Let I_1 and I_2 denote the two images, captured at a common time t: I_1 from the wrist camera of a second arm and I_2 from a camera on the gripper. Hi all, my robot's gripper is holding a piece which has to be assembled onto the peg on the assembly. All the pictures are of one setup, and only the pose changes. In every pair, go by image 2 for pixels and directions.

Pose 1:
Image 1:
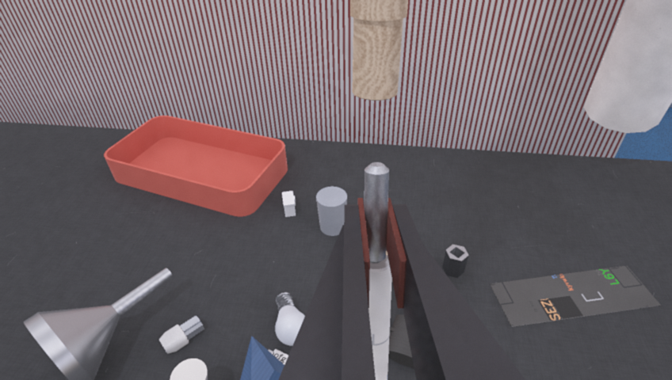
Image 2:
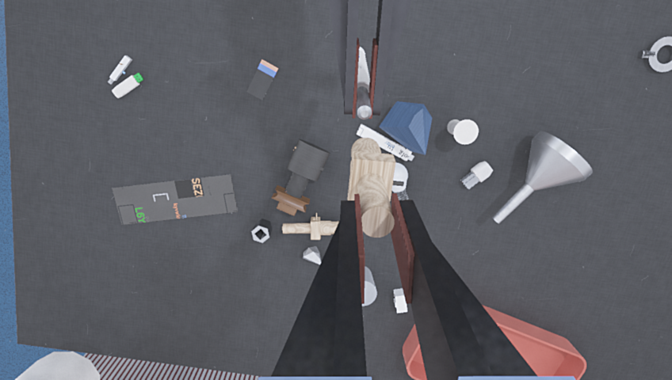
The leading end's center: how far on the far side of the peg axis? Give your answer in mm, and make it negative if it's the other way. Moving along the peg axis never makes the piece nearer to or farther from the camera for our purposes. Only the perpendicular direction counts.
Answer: +11.0
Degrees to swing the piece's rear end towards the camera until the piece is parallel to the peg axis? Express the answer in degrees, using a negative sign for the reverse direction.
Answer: -8.9
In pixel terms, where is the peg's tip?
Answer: (364, 113)
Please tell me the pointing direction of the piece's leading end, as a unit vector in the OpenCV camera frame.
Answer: [0.02, -0.39, 0.92]
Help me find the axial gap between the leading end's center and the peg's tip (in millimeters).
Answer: 19.2 mm

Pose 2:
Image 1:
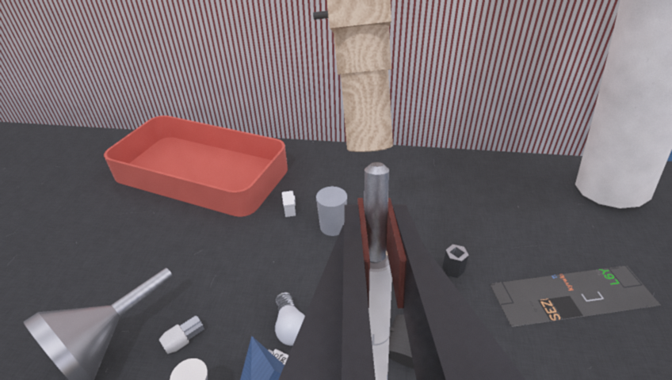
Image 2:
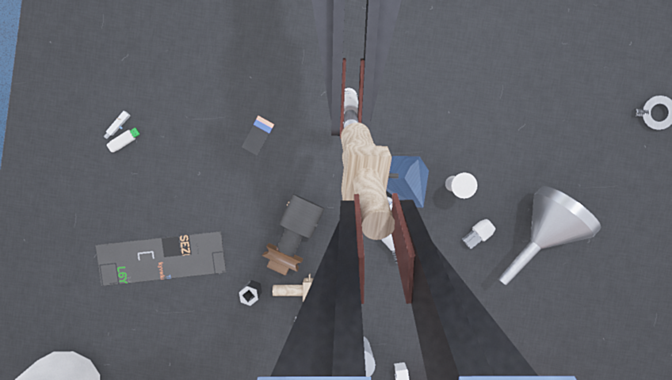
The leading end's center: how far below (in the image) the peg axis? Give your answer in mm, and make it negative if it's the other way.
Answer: +3.2
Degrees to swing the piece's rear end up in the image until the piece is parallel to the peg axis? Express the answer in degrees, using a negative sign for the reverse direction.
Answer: +9.9
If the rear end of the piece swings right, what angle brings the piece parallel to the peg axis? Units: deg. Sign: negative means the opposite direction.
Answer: -4.2
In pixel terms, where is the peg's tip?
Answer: (351, 127)
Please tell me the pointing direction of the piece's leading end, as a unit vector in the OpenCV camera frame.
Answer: [-0.06, -0.49, 0.87]
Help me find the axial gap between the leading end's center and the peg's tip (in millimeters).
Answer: 4.2 mm
